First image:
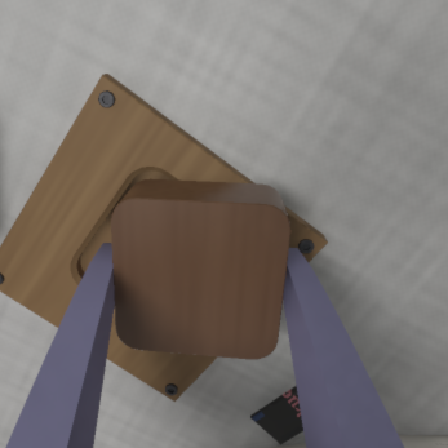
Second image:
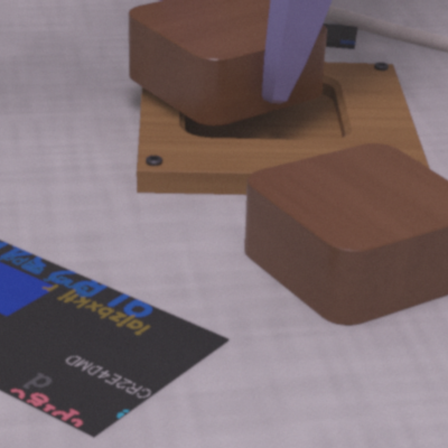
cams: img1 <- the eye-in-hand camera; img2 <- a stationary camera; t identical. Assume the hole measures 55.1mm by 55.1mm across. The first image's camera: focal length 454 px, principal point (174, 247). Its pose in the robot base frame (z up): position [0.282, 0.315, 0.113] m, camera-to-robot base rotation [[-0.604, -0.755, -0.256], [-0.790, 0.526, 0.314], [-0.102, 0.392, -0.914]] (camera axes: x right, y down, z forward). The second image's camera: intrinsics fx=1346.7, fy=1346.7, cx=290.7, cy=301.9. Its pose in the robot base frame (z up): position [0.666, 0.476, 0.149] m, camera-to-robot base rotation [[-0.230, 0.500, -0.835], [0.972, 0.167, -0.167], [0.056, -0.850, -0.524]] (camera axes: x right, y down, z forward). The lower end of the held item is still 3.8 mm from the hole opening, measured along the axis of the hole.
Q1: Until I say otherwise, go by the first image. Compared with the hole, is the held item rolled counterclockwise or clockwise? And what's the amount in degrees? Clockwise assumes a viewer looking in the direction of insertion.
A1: 35 degrees counterclockwise

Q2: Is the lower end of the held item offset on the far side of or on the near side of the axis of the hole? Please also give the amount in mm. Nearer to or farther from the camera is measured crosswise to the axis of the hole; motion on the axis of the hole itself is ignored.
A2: 8.6 mm to the near side

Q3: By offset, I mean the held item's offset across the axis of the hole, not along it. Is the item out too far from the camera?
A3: No

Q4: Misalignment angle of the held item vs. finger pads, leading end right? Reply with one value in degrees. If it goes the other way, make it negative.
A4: 6

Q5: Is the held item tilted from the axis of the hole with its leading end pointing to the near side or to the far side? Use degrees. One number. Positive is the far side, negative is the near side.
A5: 1

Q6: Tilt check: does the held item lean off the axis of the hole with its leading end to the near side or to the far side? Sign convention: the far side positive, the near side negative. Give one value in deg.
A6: 1
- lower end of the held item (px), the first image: (202, 254)
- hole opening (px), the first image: (164, 263)
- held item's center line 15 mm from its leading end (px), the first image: (198, 271)
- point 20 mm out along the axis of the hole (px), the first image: (157, 288)
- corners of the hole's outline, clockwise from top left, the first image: (144, 162), (268, 251), (180, 348), (67, 274)
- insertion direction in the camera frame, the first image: [0.10, -0.39, 0.91]
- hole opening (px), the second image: (263, 103)
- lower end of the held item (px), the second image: (225, 83)
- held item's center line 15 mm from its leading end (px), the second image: (226, 44)
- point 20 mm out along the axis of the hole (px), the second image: (265, 50)
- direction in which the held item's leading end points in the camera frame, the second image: [-0.06, 0.83, 0.55]
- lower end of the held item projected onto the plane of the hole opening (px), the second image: (224, 93)
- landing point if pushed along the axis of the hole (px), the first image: (202, 249)

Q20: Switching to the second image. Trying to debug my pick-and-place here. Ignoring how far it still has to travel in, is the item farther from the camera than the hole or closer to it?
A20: Farther
